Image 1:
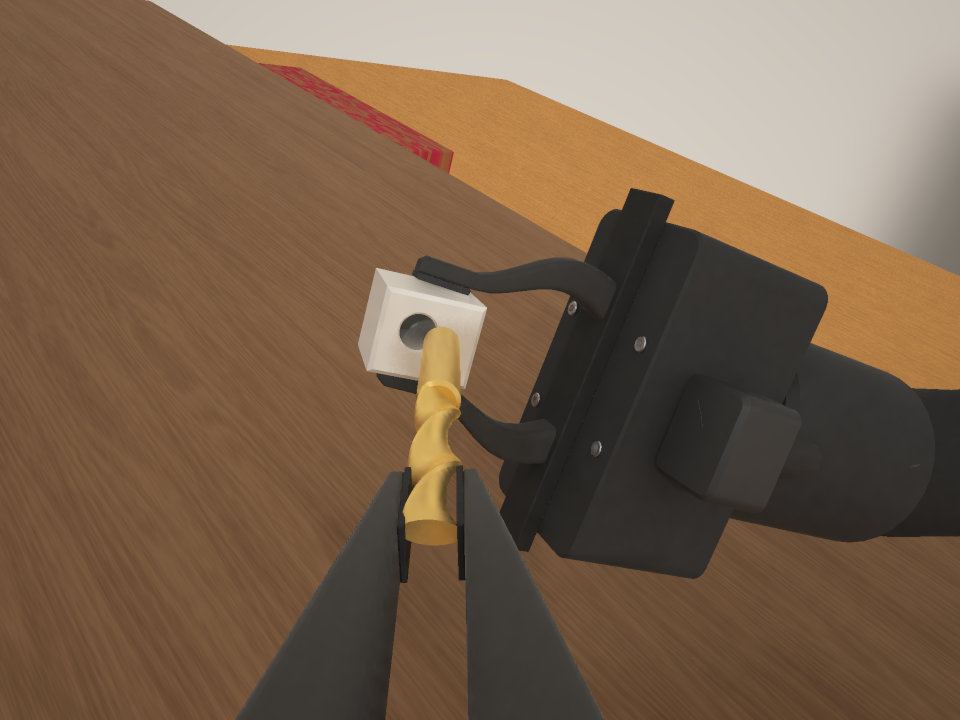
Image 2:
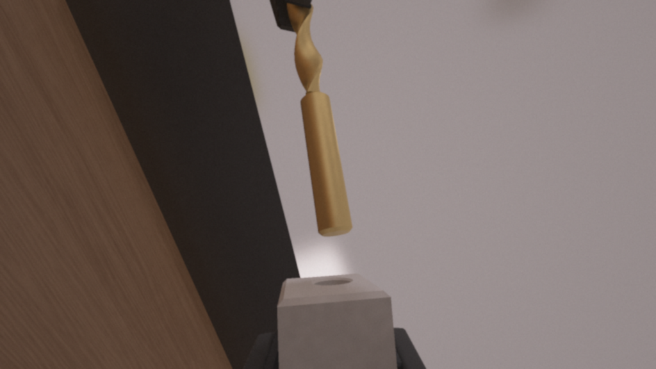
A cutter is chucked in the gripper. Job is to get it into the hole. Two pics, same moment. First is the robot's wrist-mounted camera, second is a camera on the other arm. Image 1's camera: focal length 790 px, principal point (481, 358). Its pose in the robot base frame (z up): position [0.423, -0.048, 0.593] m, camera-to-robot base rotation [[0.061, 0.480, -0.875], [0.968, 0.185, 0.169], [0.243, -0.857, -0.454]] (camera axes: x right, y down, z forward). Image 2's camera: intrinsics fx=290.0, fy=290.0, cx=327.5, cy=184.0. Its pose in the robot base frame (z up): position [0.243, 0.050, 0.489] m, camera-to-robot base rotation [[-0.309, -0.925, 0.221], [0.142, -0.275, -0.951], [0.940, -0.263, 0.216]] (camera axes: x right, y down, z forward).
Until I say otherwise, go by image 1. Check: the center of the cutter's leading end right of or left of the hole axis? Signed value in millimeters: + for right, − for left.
3.9

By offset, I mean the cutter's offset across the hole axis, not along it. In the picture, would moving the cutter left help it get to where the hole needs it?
Yes

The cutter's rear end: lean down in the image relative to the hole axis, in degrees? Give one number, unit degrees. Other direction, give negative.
1.0

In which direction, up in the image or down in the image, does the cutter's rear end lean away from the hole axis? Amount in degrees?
Down, 1.0°

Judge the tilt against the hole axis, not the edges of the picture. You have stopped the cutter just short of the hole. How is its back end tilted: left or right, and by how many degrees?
Left, 11.6°

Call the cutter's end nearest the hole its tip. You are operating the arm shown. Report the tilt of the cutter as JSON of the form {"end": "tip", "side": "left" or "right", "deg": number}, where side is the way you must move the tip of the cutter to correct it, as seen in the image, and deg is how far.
{"end": "tip", "side": "left", "deg": 11.6}
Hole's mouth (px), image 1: (418, 332)
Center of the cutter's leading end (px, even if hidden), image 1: (441, 343)
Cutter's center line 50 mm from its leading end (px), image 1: (437, 418)
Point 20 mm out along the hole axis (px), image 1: (431, 353)
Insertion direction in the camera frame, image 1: [-0.23, -0.28, 0.93]
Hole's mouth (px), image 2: (332, 281)
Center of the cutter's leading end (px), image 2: (335, 233)
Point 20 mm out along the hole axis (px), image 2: (327, 205)
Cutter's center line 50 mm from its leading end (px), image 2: (311, 76)
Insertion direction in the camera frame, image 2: [0.06, 0.99, -0.15]
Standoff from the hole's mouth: 12.4 mm
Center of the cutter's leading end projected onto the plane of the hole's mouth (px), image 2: (338, 283)
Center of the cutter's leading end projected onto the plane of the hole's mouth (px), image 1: (432, 330)
